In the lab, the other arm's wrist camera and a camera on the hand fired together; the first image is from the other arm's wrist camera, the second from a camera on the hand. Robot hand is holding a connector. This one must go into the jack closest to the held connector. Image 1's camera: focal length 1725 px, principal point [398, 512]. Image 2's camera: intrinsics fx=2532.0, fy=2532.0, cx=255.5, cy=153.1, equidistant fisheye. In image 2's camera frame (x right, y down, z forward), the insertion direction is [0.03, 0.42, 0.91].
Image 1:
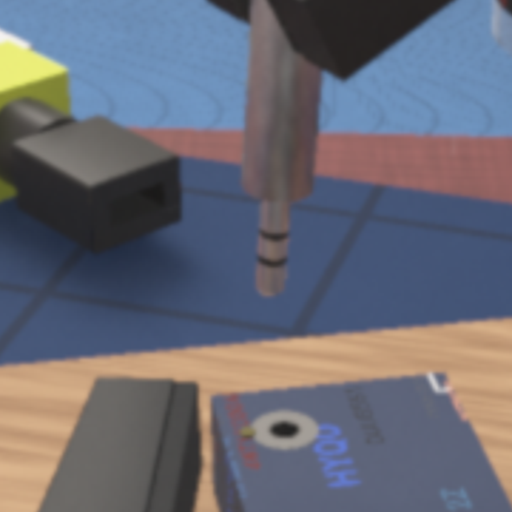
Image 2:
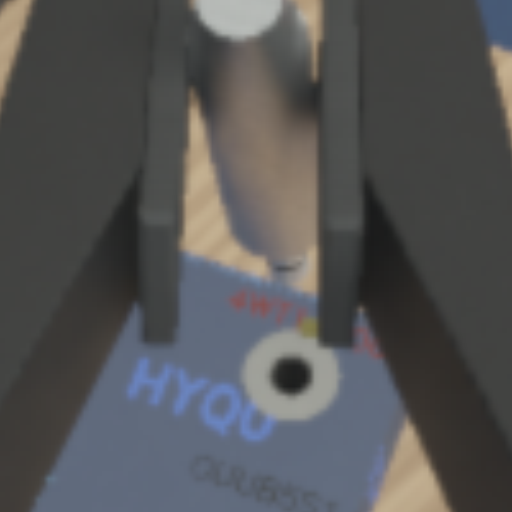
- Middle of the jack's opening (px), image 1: [284, 430]
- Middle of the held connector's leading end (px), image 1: [269, 290]
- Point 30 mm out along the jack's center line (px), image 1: [284, 219]
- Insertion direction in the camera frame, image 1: [-0.04, 0.80, 0.59]
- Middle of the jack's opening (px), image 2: [291, 375]
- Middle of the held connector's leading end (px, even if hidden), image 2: [288, 267]
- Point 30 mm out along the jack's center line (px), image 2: [285, 249]
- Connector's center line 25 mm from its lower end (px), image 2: [268, 158]
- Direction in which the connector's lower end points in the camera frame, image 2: [0.07, 0.37, 0.93]
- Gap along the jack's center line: 21.0 mm
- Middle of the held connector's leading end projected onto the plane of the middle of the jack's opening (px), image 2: [292, 354]
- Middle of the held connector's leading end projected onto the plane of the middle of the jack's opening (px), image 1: [270, 434]

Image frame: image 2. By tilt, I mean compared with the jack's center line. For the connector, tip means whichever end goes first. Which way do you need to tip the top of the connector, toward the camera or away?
away

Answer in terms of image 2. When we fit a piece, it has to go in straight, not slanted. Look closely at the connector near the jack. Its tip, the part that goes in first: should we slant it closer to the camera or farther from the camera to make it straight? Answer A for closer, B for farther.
A

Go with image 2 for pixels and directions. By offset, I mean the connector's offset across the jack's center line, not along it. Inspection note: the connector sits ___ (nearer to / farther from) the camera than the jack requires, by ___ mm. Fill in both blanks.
Farther from, 2.1 mm

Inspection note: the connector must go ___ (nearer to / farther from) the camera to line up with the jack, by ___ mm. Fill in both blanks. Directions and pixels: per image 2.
Nearer to, 2.1 mm

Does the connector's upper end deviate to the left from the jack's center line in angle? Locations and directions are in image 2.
Yes
